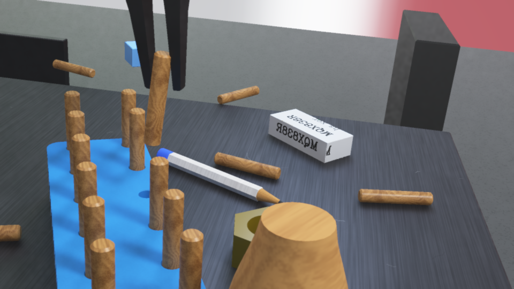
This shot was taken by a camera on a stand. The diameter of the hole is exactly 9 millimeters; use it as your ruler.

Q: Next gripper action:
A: Swing the held item's rear end 6 deg left and 3 deg to the far side, pivoting on its tip. Shift the held item 2.3 mm left and 1.6 mm to the far side. Then push it straight in.
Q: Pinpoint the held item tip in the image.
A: (151, 143)
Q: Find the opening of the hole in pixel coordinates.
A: (146, 193)
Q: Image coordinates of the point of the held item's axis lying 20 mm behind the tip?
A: (156, 108)
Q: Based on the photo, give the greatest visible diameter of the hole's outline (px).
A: 17 px
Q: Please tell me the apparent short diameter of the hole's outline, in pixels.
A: 8 px
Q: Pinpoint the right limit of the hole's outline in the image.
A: (155, 193)
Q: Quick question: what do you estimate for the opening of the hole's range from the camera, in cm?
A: 34.2 cm
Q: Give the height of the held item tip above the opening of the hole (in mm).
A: 30.4 mm
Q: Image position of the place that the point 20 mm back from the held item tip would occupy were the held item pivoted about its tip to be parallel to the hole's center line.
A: (152, 107)
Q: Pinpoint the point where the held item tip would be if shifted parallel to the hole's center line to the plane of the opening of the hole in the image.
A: (151, 195)
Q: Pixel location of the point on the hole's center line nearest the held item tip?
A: (147, 142)
